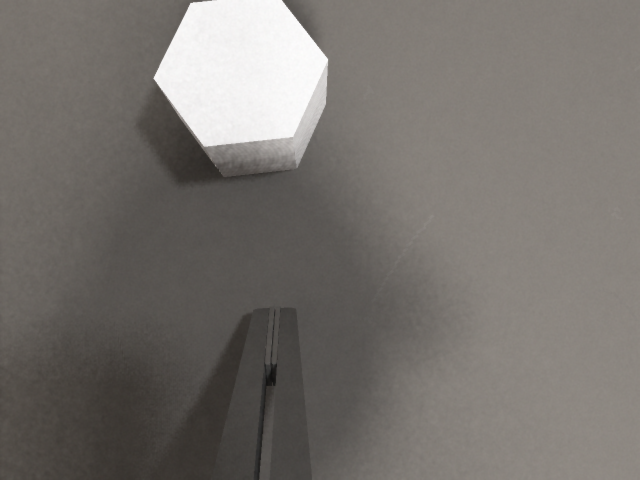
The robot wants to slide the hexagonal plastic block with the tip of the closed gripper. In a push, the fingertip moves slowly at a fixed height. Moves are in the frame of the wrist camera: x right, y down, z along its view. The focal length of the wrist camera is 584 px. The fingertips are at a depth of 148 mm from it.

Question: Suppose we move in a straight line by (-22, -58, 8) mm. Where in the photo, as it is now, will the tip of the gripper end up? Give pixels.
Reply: (197, 97)

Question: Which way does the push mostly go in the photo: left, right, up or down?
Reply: up

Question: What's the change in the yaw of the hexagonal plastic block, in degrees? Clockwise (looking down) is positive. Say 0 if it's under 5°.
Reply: 44
